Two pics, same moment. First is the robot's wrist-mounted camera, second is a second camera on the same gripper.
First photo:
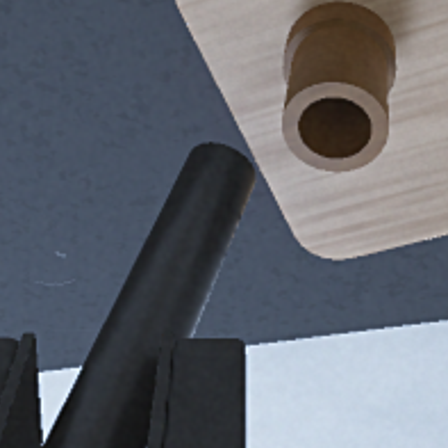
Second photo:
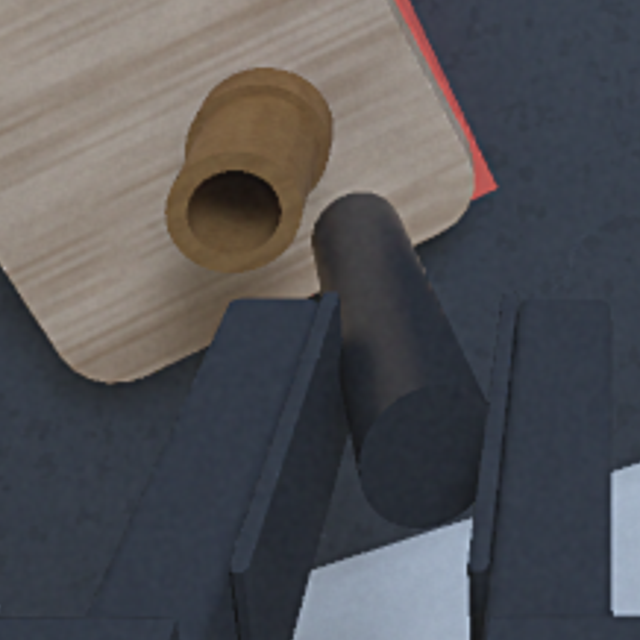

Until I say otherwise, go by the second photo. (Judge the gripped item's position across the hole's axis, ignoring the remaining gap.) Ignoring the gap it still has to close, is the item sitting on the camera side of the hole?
Yes
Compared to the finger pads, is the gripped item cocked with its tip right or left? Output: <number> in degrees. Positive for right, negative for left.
-18
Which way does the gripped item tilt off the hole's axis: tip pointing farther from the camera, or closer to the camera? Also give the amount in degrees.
Farther, 13°
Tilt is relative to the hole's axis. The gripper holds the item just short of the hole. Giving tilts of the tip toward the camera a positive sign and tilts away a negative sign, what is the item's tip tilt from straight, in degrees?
-13°
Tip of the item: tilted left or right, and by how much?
Left by 7°
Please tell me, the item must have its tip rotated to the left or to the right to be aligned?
To the right.
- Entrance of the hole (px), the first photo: (334, 128)
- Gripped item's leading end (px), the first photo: (222, 168)
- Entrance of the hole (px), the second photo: (234, 212)
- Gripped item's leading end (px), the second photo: (357, 236)
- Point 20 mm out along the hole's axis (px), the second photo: (208, 279)
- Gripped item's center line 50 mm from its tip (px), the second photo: (403, 374)
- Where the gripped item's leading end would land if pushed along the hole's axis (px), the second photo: (363, 194)
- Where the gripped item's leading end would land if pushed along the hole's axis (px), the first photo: (232, 127)
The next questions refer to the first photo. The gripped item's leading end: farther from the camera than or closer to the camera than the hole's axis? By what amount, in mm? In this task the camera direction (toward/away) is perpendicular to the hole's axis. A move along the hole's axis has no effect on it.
Farther, 4.1 mm
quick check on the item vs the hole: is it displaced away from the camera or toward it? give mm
away from the camera, 4.1 mm
